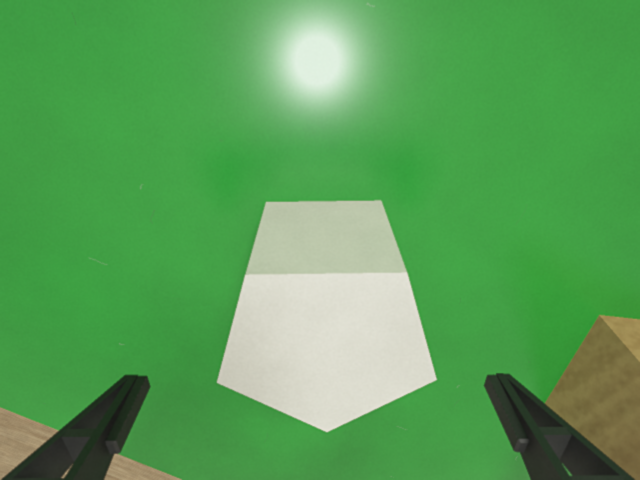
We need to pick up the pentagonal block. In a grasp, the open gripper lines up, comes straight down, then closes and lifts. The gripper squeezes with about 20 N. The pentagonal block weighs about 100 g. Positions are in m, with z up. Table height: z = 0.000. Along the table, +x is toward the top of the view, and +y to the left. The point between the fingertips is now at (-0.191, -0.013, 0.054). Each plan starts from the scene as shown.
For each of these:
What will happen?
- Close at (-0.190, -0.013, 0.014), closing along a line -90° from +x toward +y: It's held firmly, and lifts cleanly.
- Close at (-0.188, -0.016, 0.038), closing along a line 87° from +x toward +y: It's held firmly, and lifts cleanly.
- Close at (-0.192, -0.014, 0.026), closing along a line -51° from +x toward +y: It's held firmly, and lifts cleanly.
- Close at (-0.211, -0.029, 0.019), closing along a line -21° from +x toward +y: It slips out as the fingers close.
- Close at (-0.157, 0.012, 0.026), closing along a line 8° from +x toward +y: A finger hits the pentagonal block on the way in.
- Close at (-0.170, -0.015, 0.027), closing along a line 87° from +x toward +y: It's held firmly, and lifts cleanly.
